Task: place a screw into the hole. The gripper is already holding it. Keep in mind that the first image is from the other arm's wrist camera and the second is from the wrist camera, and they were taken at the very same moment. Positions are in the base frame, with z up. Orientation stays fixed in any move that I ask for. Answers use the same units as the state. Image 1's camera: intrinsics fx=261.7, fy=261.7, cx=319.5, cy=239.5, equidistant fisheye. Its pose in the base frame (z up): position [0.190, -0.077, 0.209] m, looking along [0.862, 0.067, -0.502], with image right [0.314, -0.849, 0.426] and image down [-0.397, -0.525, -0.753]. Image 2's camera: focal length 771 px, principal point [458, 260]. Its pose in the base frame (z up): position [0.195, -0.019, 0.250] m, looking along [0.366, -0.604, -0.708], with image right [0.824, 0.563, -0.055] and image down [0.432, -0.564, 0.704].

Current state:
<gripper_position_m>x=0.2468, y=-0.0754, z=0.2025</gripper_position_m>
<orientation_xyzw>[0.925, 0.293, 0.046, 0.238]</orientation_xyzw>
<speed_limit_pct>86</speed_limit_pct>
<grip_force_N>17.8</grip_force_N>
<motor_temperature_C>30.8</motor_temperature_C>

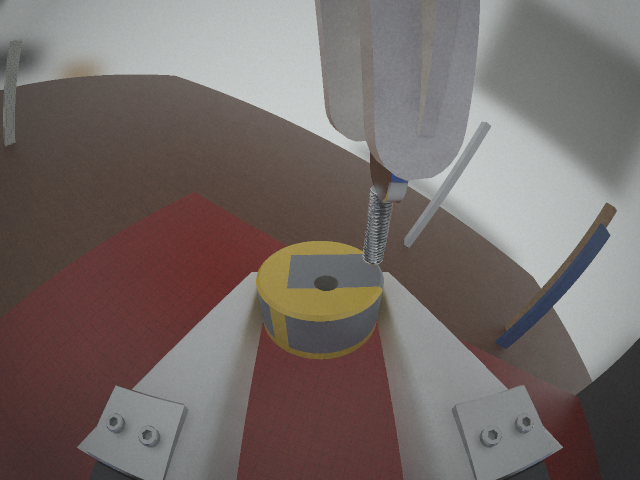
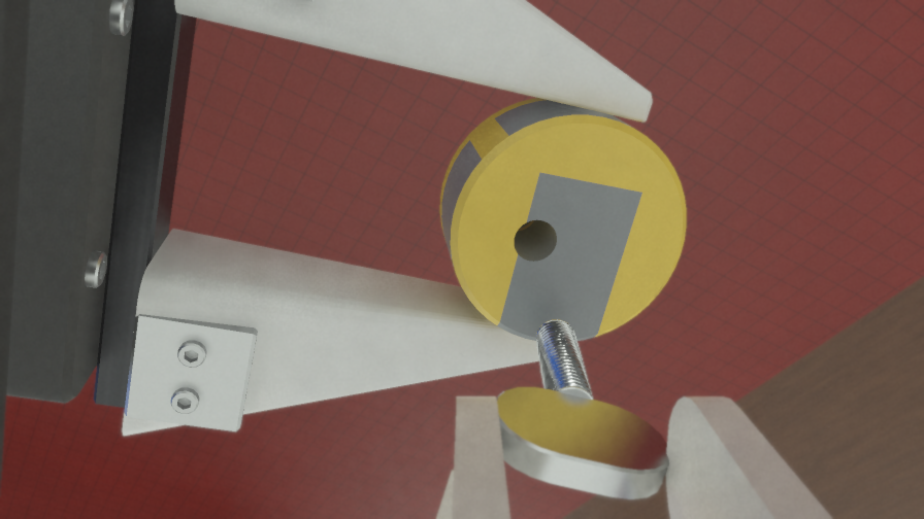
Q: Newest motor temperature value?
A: 30.8 C
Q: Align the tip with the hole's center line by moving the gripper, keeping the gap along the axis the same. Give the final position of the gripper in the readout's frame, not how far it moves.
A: x=0.2369, y=-0.0663, z=0.1973
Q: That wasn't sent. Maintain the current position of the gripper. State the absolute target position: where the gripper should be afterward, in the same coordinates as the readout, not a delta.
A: x=0.2468, y=-0.0754, z=0.2025
